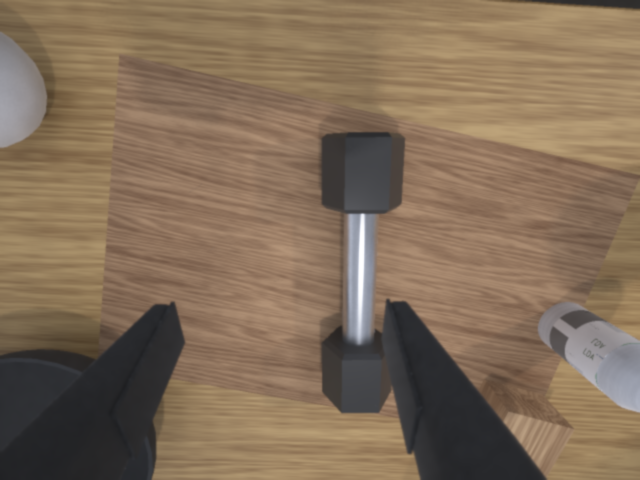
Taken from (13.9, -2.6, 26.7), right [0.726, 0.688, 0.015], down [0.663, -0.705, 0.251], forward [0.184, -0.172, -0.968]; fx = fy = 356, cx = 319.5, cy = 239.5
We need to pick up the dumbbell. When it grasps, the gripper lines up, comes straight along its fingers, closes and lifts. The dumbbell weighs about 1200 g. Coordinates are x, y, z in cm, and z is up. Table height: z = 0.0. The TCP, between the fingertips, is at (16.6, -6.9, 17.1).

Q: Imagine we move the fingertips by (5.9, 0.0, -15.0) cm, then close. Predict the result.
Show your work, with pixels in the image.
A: Open fingertips: (319, 275) and (400, 274)
Their height above the table: 2.1 cm
Way in: clear.
The fingers overlap it by 1.8 cm from their tips.
Width at the pads: 2.3 cm
Once gripped, the pads press on it head-on.
Weight: about 1200 g
Center of mass: (359, 276)
The pads can hold that.
Answer: It's held firmly, and lifts cleanly.

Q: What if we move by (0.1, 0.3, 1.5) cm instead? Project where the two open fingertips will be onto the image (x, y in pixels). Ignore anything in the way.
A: (169, 345) and (406, 342)

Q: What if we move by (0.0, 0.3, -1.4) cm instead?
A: (201, 296) and (382, 294)

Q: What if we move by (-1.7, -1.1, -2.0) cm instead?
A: (141, 285) and (316, 283)

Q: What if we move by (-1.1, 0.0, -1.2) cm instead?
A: (167, 284) and (353, 282)

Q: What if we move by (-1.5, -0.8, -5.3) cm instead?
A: (185, 255) and (323, 254)

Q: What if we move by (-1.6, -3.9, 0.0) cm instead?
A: (58, 374) and (255, 370)

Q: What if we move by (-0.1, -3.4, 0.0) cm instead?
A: (111, 393) and (304, 390)

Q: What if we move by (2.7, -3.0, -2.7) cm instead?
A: (211, 382) and (363, 380)
